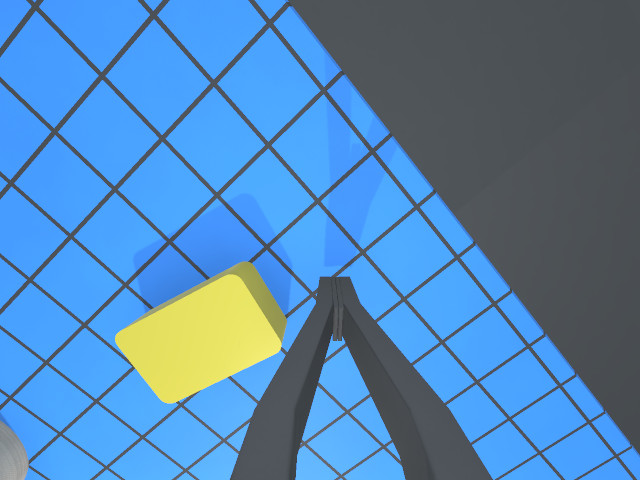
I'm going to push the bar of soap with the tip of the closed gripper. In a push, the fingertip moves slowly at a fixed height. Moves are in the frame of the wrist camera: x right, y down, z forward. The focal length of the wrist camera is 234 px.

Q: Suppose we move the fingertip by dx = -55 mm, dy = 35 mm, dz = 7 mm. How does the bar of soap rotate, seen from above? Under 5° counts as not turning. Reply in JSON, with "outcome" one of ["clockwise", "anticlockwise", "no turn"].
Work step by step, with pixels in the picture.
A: The push goes from [334, 291] to [246, 344].
In the picture, it goes mostly left.
The center of mass is at [208, 330].
The push's line passes below the center of mass.
Pushing left, below the center of mass, turns it clockwise.
Answer: {"outcome": "clockwise"}

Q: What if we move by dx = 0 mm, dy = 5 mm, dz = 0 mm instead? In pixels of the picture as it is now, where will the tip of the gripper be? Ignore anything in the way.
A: [334, 298]
